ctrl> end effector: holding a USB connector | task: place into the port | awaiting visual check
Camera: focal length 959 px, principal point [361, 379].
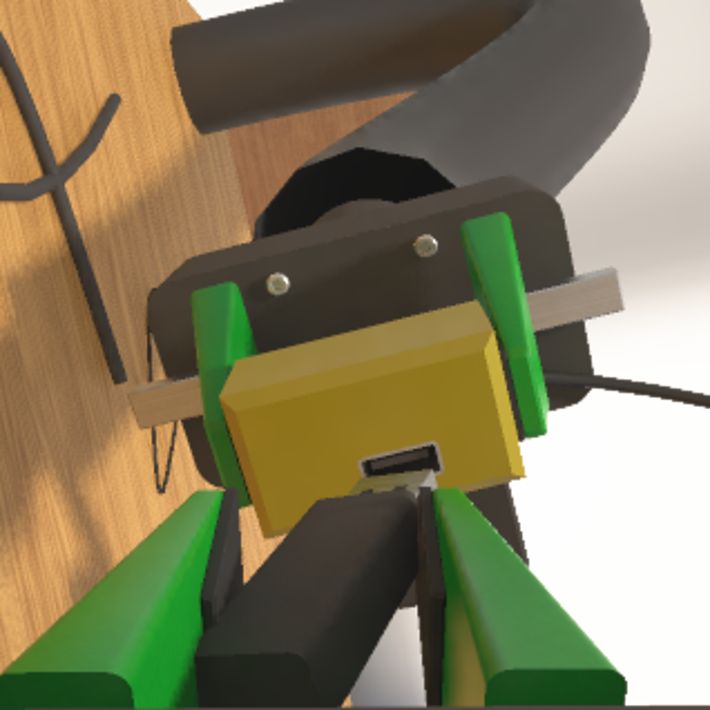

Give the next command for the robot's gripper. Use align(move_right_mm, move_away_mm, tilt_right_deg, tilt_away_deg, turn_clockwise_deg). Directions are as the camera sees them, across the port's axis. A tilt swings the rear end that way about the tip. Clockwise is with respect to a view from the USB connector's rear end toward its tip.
align(0.6, 2.8, 21, -3, 2)
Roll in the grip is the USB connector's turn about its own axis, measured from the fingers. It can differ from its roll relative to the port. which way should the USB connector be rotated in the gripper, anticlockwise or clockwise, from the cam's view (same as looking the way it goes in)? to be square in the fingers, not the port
clockwise
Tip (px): [399, 486]
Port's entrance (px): [401, 466]
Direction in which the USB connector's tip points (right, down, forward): [0.35, -0.35, 0.87]
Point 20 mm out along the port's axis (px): [406, 518]
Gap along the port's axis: 15.0 mm
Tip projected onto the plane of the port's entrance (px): [396, 450]
